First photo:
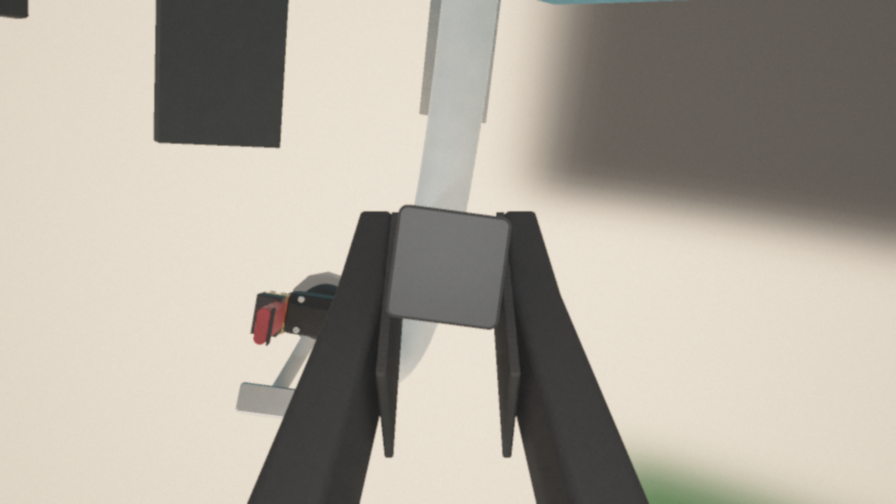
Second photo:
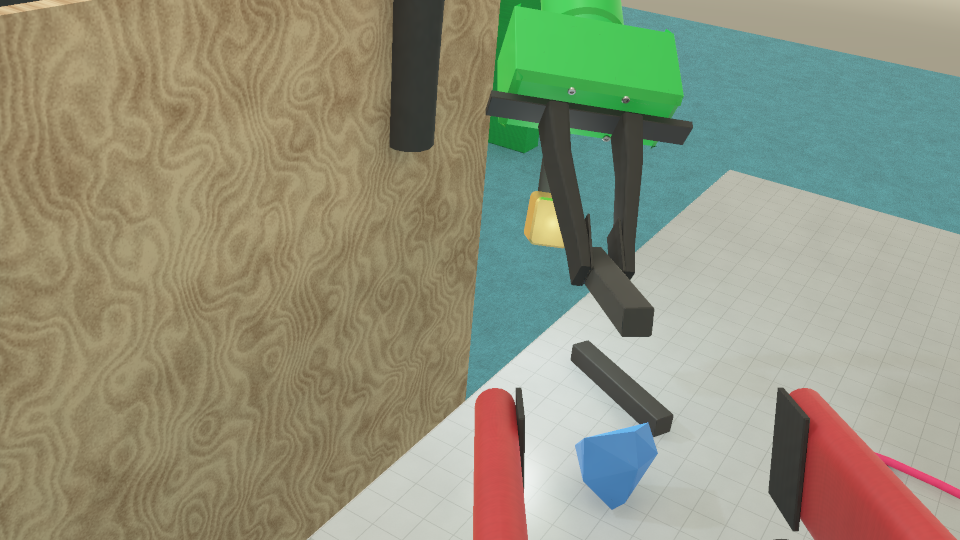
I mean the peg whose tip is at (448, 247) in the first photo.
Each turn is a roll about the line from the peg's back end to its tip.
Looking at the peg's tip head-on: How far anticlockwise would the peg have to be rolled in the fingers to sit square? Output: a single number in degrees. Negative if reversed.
-7.6
